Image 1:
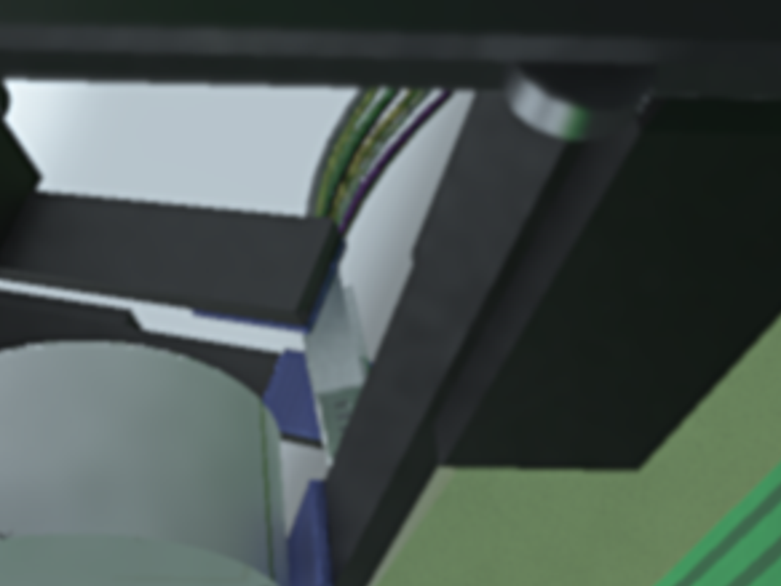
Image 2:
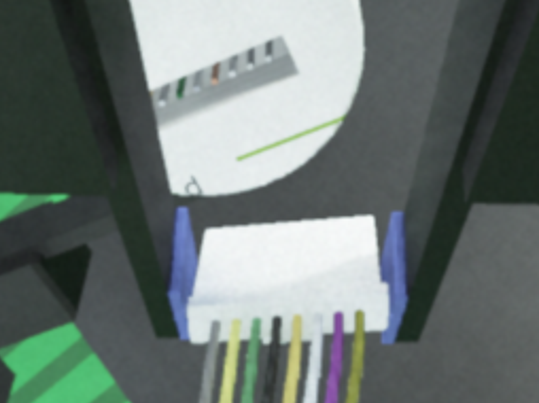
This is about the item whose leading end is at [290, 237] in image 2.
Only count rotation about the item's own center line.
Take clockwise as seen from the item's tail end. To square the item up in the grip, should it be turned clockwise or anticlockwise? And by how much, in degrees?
7° clockwise
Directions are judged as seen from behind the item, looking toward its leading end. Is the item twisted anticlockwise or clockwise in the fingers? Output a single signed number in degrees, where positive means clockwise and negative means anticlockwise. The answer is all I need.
-7
